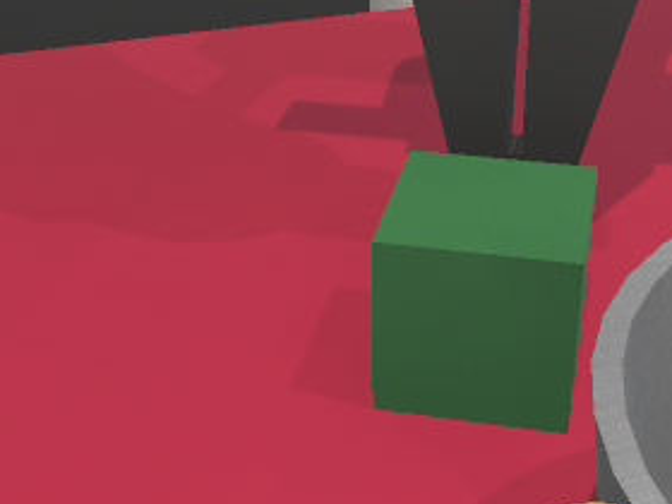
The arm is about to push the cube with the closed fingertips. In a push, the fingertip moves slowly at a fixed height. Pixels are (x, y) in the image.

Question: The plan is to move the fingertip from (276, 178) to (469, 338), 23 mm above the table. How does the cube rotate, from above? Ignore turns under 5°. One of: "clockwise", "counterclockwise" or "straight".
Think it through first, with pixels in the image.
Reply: In the image, it goes mostly right.
The center of mass is at (486, 287). Projected to the push's height, it's at (487, 264).
The push's line passes below the center of mass.
Pushing right, below the center of mass, turns it counterclockwise.
Answer: counterclockwise
